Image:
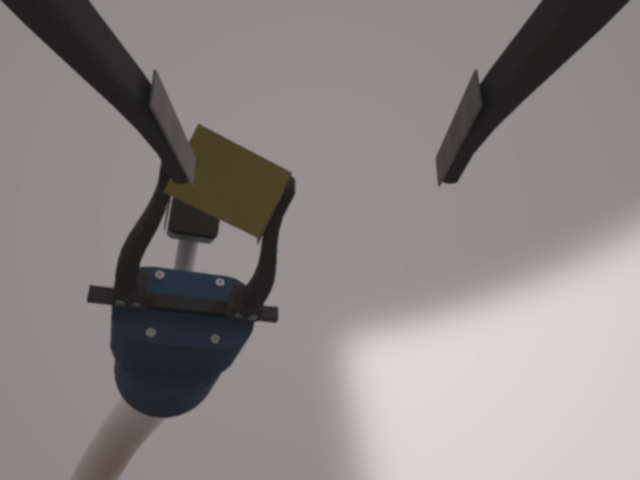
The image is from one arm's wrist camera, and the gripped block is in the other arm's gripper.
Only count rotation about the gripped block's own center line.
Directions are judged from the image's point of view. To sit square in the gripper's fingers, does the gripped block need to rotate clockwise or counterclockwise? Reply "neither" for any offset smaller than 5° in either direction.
Counterclockwise
